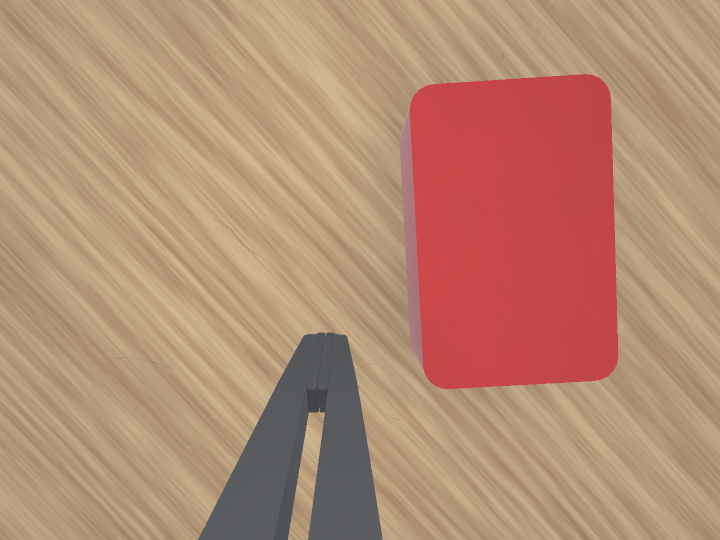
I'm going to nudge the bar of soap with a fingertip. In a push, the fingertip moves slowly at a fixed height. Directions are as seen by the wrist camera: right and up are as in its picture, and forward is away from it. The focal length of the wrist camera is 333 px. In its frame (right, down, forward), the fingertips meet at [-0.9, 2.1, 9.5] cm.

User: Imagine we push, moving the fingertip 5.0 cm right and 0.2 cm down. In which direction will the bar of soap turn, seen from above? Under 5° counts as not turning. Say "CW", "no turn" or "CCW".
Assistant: CCW

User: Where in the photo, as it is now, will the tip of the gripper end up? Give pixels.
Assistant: [502, 351]

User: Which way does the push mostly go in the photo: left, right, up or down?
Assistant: right
